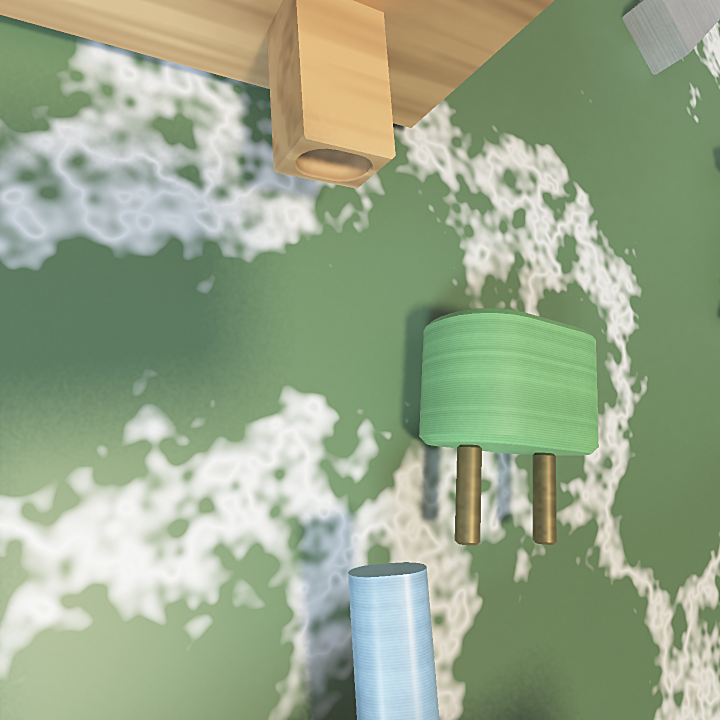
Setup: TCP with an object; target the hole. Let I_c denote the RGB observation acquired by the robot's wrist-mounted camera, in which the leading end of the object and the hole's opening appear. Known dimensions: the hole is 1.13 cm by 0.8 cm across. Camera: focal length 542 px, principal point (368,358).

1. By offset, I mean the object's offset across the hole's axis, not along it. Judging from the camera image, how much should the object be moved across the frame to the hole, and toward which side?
3.6 mm toward the left
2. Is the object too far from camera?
Yes
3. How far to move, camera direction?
3.1 mm toward the camera.
